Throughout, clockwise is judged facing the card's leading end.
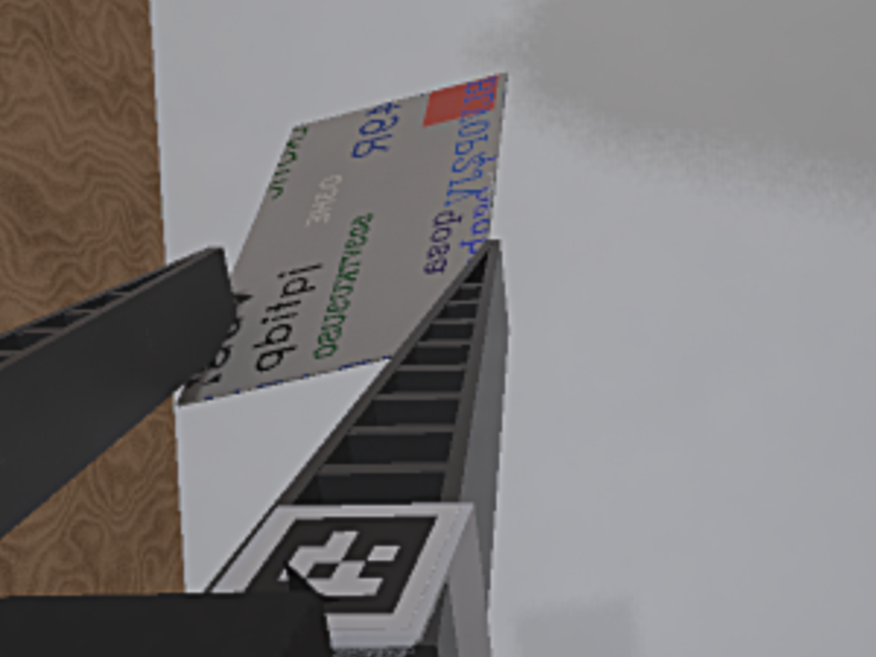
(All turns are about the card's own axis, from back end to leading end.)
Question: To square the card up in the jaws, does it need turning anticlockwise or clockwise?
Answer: anticlockwise
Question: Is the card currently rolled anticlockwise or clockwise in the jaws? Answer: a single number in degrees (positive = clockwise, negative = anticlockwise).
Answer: 12
